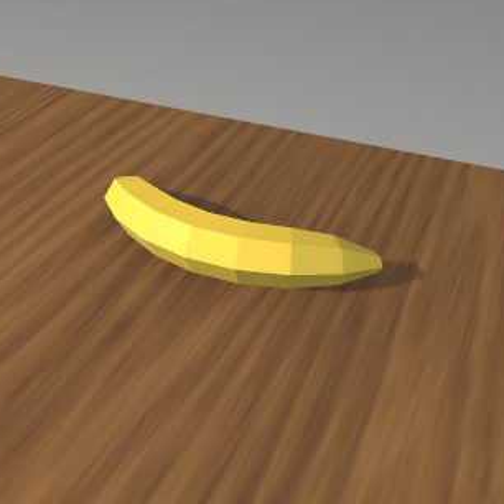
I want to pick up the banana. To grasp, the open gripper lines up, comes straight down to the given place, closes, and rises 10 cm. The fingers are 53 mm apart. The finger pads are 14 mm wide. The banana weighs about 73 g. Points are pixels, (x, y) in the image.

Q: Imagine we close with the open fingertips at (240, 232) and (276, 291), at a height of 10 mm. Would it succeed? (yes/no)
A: yes
